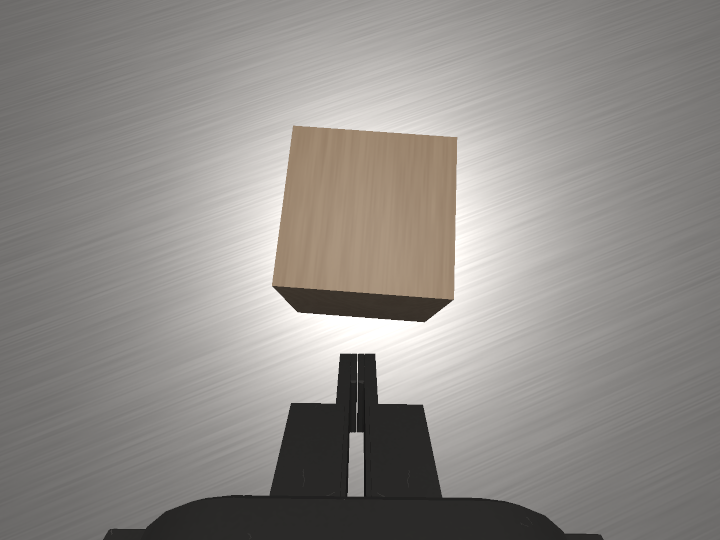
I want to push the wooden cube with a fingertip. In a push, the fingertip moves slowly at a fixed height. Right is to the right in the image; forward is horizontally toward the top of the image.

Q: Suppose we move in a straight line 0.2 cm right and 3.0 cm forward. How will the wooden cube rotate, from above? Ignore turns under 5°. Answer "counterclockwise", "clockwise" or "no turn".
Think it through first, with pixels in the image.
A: The push goes from [357, 377] to [362, 284].
In the image, it goes mostly up.
The center of mass is at [367, 236].
The push's line passes through the center of mass.
Pushing up, through the center of mass, slides it with almost no turn.
Answer: no turn
